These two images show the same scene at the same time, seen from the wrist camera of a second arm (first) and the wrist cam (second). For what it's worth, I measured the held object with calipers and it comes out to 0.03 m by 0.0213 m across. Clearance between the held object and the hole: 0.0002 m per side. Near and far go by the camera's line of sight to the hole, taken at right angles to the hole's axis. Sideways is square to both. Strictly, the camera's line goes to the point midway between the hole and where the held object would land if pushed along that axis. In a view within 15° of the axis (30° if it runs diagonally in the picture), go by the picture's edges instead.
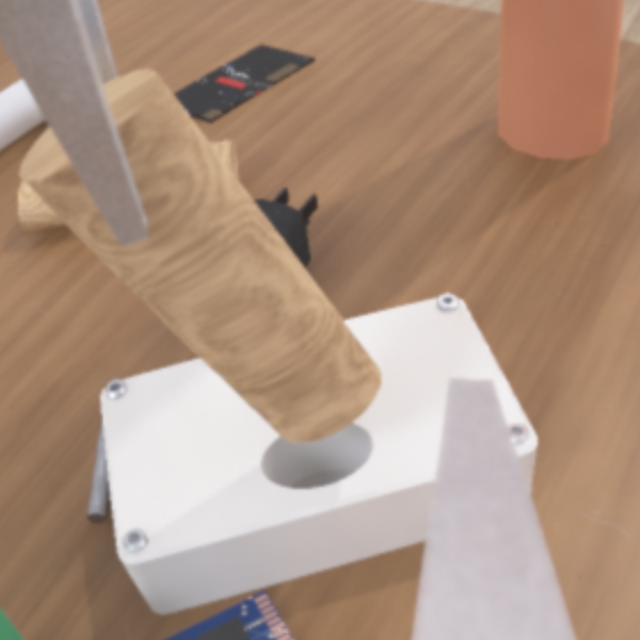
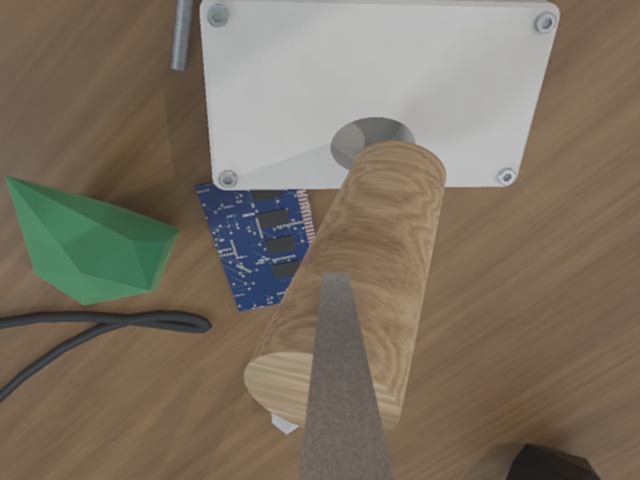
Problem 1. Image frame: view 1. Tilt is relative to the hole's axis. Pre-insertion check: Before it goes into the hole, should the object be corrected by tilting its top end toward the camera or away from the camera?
Its top end should be tilted 4° away from the camera.
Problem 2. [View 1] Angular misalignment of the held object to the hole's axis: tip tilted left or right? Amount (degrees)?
right, 21°
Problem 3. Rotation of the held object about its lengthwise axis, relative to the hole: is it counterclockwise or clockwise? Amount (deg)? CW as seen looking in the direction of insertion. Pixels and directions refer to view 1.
0°
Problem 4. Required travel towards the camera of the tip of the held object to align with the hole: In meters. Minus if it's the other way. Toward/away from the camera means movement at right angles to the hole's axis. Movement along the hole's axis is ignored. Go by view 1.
0.0004
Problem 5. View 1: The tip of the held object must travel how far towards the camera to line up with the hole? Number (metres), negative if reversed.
0.0004
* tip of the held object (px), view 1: (327, 399)
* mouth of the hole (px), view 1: (317, 453)
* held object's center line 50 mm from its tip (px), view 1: (217, 275)
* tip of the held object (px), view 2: (399, 171)
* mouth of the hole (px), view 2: (373, 146)
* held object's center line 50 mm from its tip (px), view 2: (368, 259)
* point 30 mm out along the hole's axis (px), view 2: (390, 186)
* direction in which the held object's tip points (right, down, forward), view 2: [0.27, -0.54, 0.80]
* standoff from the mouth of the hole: 0.0197 m
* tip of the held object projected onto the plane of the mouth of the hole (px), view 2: (387, 146)
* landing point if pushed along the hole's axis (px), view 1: (335, 449)
